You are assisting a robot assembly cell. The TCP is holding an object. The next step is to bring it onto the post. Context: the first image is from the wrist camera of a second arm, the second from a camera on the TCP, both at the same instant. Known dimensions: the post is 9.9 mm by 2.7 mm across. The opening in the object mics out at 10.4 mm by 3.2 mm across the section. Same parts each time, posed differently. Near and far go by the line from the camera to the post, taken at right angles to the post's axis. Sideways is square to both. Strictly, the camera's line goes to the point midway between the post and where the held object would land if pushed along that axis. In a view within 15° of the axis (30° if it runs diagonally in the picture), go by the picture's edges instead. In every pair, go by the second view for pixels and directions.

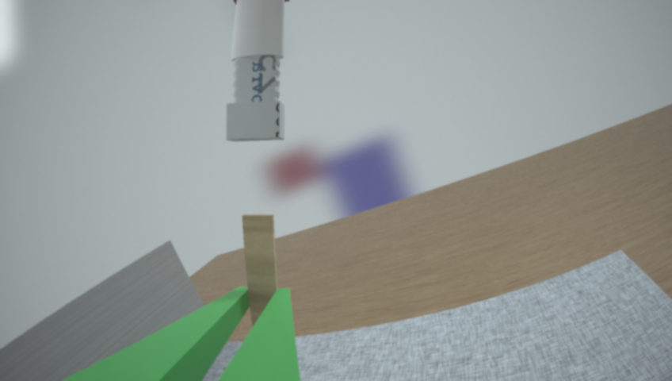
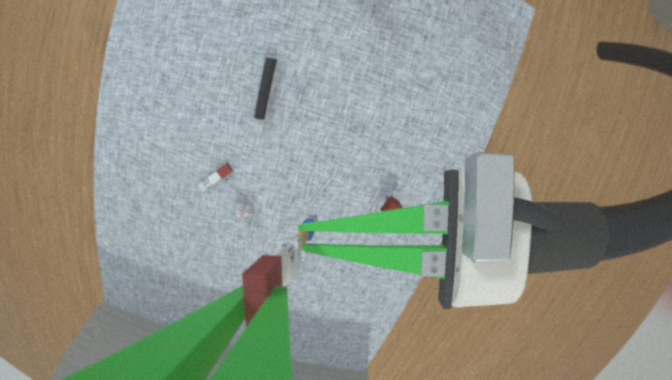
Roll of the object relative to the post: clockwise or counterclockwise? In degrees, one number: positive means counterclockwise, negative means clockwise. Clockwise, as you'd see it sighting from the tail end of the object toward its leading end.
0
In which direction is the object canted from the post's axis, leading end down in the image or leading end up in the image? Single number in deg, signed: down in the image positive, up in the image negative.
0
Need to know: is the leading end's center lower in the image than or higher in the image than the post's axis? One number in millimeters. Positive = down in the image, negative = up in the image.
0
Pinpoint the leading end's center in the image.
[291, 252]
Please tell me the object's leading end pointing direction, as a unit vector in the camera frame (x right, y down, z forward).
[0.00, -0.01, 1.00]

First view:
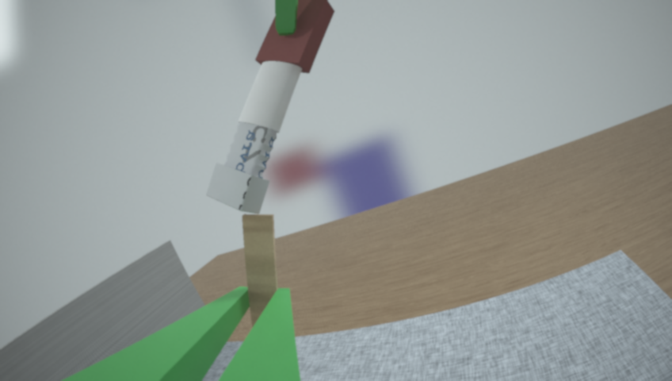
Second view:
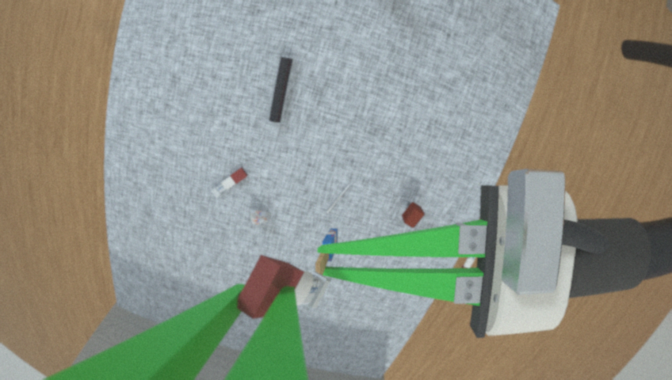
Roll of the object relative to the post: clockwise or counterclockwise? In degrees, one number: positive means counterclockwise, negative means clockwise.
-25
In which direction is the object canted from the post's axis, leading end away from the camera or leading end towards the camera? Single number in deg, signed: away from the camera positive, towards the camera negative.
+15
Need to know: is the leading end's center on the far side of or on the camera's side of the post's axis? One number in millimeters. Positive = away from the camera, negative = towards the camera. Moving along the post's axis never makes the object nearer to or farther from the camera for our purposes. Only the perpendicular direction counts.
+8
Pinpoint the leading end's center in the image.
[315, 289]
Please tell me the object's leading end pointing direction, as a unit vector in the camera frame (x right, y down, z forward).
[0.17, 0.31, 0.94]

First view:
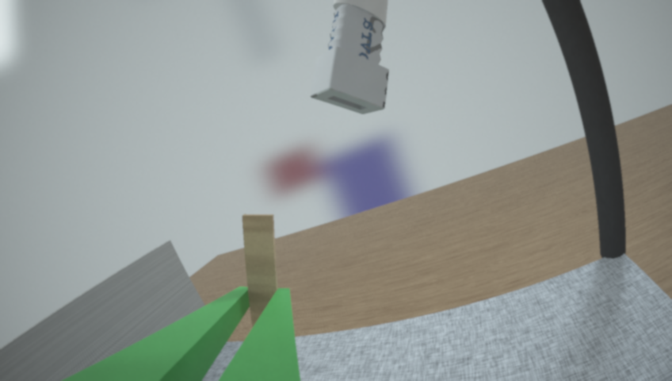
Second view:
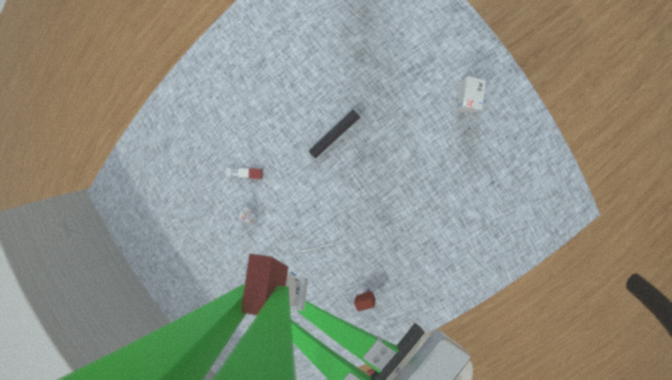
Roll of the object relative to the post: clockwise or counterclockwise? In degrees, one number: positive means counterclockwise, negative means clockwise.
+31
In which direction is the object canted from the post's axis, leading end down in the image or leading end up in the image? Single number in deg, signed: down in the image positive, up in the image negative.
+12
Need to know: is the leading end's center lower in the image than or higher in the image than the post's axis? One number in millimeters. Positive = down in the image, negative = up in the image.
-12
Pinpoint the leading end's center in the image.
[297, 293]
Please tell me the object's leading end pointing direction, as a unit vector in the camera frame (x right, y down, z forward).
[0.04, 0.35, 0.94]

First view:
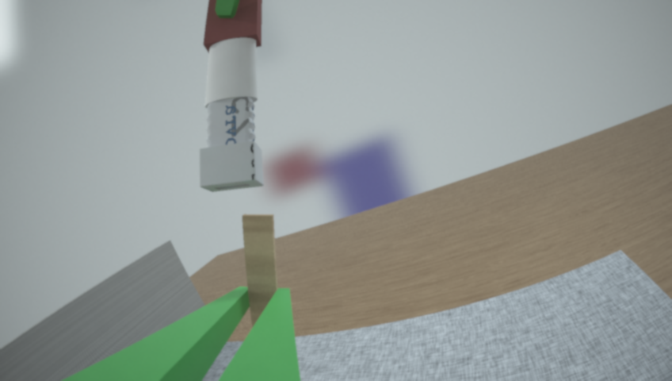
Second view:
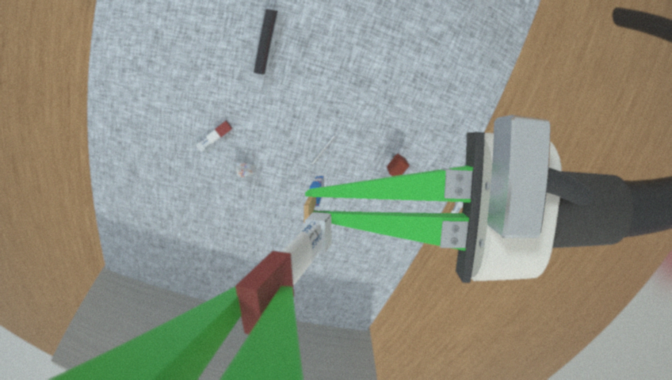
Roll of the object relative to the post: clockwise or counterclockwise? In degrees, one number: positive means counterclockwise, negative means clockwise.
0
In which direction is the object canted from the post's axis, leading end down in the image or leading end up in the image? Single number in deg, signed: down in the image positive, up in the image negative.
-5
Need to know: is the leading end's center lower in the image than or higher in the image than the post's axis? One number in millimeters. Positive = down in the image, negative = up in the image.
+5
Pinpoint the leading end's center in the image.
[322, 228]
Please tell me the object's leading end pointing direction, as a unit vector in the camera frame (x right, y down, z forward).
[0.25, -0.25, 0.94]

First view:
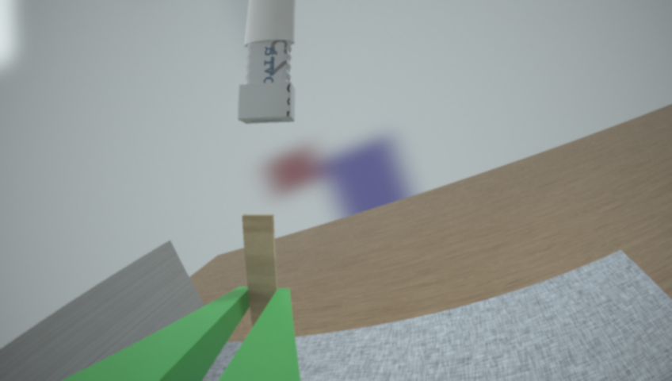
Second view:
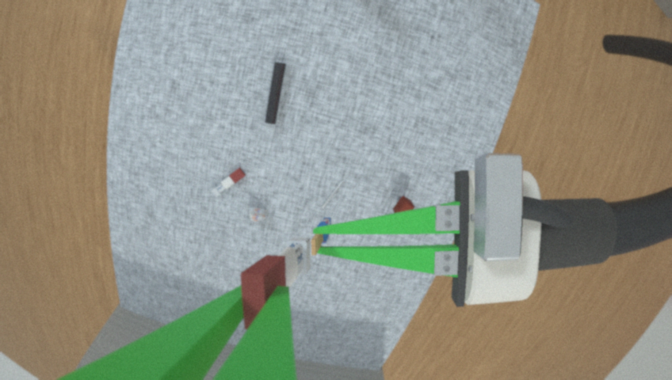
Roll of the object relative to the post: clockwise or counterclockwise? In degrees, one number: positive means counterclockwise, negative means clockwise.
-2
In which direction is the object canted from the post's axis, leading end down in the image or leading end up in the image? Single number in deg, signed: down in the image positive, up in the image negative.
0
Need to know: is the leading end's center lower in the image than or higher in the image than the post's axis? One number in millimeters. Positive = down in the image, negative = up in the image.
-3
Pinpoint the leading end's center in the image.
[301, 253]
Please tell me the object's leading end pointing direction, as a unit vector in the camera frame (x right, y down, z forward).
[0.08, -0.01, 1.00]

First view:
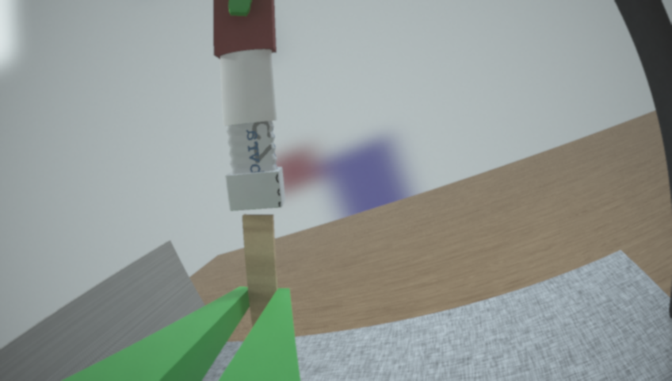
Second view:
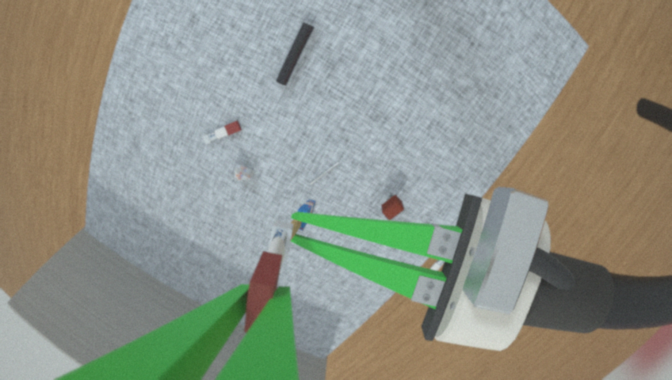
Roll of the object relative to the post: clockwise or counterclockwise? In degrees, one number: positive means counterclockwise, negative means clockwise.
+2
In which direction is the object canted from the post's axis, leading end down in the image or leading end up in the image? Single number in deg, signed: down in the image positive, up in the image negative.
-5
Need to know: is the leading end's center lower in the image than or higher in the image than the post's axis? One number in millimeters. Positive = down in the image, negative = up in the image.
0
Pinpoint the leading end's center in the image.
[281, 237]
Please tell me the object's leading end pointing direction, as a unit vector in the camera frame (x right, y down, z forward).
[-0.08, -0.16, 0.98]
